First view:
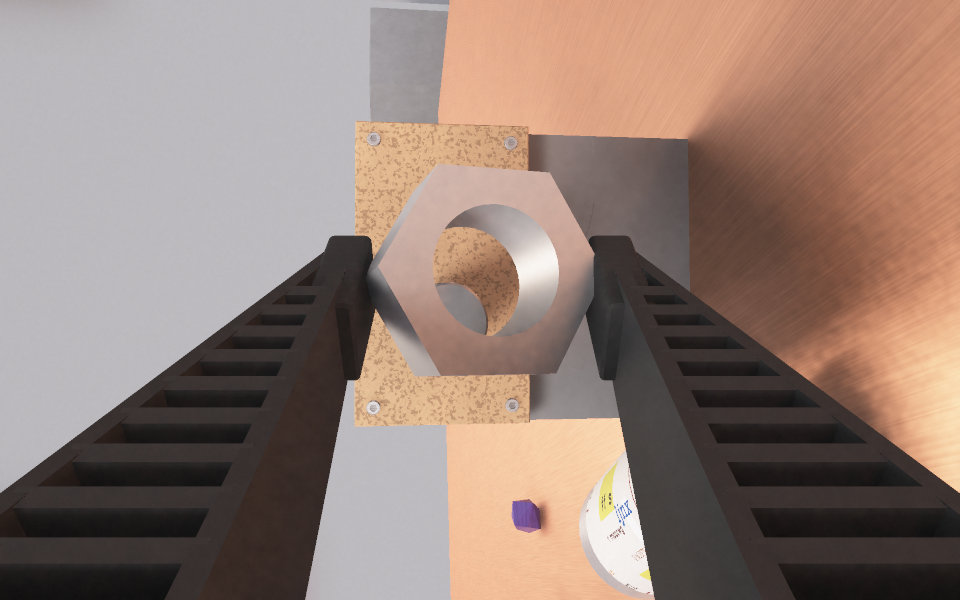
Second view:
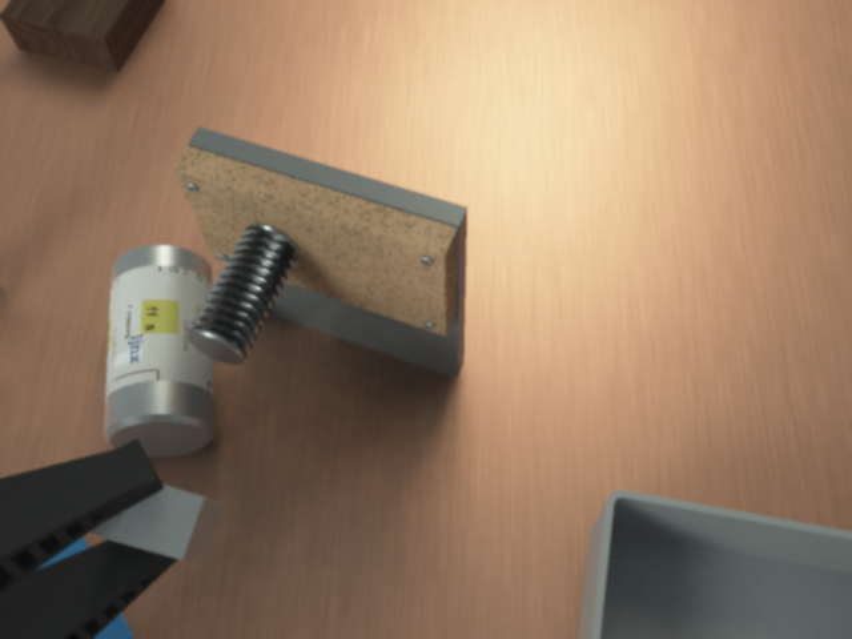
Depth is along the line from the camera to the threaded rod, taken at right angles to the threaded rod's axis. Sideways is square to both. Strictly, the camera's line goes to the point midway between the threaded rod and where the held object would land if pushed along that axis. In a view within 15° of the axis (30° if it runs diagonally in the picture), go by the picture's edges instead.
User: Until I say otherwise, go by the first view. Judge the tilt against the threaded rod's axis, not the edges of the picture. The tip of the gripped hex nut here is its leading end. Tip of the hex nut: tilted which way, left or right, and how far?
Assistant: 11° to the left
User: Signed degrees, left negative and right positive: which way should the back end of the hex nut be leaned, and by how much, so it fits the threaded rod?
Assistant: -11°
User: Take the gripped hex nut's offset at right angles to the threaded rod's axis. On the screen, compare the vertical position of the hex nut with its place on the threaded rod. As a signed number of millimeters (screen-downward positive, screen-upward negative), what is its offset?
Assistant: -6.6 mm
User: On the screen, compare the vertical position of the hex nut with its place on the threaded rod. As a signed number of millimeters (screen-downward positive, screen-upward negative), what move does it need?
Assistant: +6.6 mm
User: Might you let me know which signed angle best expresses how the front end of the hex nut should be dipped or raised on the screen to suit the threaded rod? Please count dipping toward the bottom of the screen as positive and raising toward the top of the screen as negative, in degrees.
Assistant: -4°
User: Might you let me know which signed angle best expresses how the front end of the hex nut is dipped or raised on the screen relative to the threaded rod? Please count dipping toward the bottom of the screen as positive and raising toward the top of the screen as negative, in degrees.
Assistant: +4°
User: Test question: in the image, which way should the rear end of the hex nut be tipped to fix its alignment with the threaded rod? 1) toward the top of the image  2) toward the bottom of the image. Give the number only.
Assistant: 2
